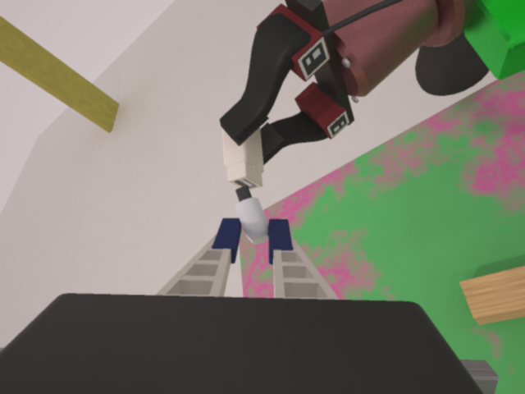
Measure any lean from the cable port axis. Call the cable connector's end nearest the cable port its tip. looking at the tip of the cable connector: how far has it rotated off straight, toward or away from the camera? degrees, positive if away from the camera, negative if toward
+7°
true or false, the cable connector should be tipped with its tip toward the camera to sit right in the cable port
true
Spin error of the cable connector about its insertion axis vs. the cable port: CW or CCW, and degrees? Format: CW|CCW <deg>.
CW 21
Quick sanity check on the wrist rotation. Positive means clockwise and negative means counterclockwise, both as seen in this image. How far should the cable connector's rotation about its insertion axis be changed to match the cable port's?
-21°
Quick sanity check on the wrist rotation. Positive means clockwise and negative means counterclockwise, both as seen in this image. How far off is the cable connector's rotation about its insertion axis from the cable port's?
21°
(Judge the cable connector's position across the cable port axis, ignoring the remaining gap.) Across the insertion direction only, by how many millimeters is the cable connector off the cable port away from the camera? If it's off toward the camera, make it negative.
-8.9 mm
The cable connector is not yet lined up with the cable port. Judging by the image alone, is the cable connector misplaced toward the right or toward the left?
Toward the left
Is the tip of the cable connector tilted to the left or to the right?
The tip is tilted to the left.
